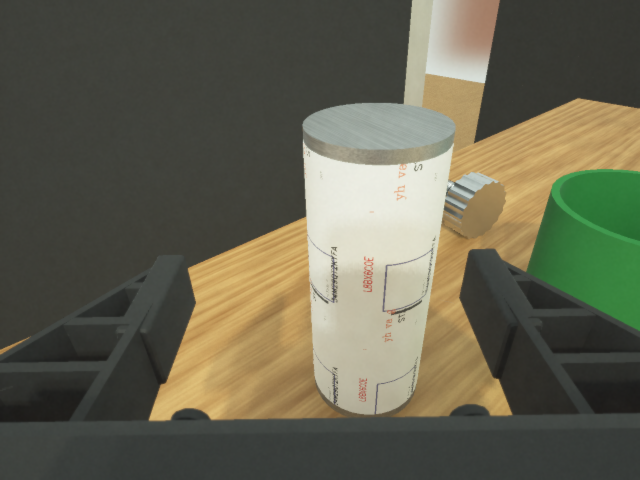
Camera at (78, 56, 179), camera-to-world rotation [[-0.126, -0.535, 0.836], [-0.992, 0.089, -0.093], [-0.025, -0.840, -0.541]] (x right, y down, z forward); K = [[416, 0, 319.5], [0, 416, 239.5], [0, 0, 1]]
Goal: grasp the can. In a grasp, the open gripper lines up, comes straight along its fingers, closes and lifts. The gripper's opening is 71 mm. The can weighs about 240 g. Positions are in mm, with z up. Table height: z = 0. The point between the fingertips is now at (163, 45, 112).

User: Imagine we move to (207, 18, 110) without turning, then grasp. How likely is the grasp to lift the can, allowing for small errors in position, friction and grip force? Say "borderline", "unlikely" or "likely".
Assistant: borderline

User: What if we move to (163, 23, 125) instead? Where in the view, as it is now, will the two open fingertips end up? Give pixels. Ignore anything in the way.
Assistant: (271, 230) and (557, 224)

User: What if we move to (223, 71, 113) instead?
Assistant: (142, 187) and (330, 182)
